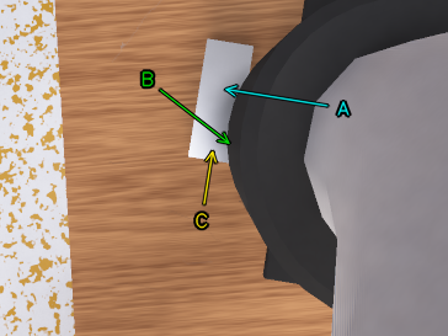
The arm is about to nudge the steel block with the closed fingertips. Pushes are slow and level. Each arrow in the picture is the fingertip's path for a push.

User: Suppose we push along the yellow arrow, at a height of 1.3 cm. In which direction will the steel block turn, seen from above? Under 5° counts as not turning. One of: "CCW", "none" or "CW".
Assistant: none
